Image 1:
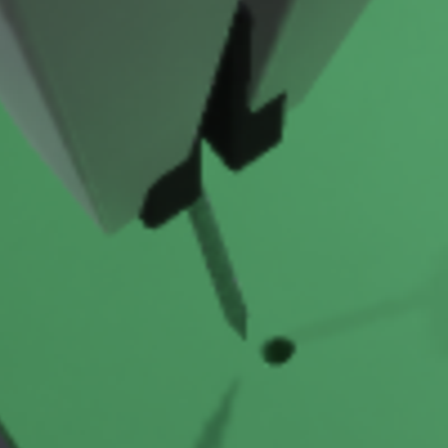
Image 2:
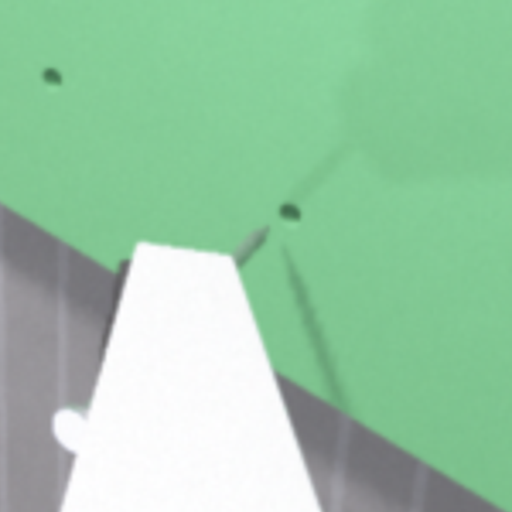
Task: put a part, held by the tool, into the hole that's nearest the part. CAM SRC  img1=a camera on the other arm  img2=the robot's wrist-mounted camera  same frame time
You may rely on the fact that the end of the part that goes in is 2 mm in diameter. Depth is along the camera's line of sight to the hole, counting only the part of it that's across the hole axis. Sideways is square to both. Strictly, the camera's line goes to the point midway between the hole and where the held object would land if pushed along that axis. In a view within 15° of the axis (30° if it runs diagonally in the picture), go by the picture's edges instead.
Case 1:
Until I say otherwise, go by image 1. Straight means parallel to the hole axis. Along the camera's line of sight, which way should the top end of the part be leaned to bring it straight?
Toward the camera
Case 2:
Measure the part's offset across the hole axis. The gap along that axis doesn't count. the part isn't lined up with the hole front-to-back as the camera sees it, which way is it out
back, away from the camera
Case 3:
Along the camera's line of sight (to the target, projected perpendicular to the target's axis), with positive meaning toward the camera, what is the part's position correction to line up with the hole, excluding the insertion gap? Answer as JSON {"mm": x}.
{"mm": 1}
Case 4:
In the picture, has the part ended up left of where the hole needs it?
Yes
